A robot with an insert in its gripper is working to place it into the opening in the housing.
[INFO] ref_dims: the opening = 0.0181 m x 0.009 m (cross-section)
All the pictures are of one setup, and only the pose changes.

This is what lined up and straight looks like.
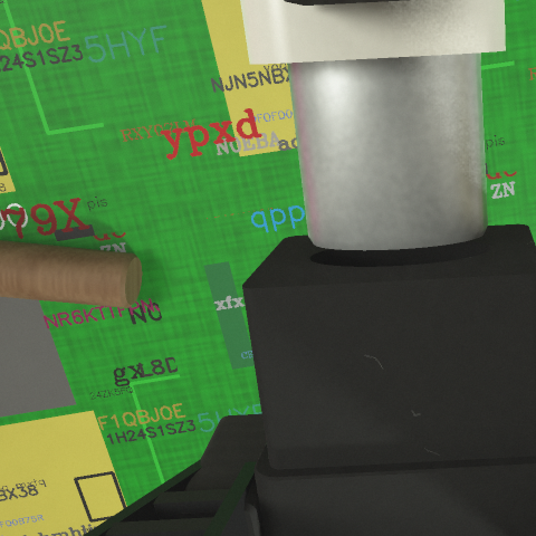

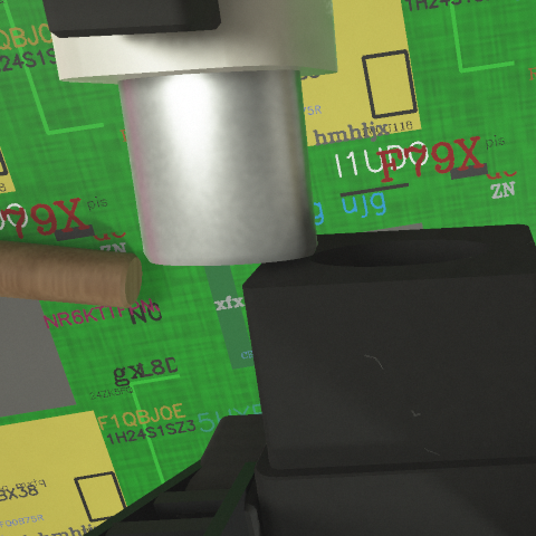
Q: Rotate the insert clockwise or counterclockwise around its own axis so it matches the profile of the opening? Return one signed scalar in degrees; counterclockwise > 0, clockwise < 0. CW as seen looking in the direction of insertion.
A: 8.9
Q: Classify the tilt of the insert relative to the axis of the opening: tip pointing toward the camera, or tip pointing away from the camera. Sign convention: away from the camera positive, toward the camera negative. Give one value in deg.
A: -5.3
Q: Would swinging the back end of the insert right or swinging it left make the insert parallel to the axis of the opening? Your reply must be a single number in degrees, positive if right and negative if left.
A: -1.0
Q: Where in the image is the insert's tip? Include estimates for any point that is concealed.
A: [231, 256]
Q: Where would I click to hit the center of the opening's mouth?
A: [400, 252]

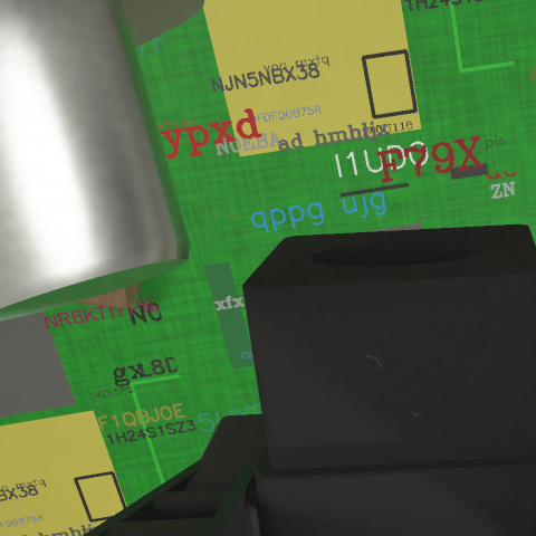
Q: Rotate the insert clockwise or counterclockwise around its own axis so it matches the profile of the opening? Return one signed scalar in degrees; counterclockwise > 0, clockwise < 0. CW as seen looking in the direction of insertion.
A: 21.1
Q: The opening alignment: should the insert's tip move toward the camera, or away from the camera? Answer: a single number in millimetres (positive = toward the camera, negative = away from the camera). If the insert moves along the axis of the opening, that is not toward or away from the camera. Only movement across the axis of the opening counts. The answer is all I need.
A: -19.8
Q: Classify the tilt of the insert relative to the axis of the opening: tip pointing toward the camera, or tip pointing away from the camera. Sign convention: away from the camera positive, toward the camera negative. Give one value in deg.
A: -20.3
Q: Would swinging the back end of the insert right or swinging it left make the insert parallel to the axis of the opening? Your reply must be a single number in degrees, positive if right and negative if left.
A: 7.3
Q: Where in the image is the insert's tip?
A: [79, 292]
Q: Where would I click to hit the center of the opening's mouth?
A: [400, 252]
